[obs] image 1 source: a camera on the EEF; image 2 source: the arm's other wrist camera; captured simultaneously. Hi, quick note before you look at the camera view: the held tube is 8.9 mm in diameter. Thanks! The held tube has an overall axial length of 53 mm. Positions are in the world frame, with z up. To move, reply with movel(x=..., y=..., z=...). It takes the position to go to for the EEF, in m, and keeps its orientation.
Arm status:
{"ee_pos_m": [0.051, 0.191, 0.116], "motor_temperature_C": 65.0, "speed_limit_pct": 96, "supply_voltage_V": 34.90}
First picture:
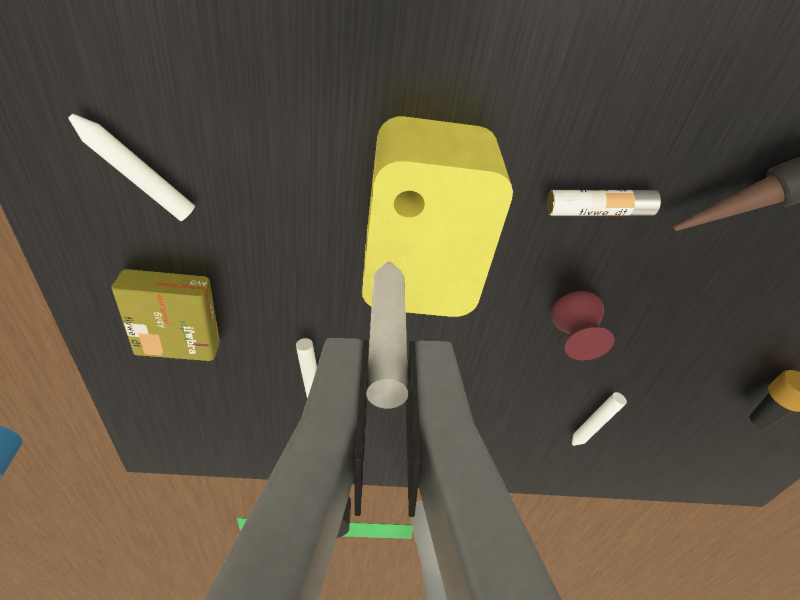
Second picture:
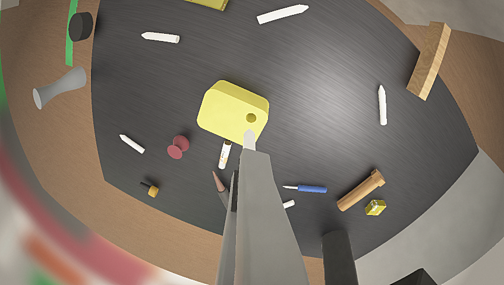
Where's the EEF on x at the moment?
0.051 m
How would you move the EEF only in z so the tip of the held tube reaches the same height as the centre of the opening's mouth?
movel(x=0.051, y=0.191, z=0.081)
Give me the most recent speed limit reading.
96%
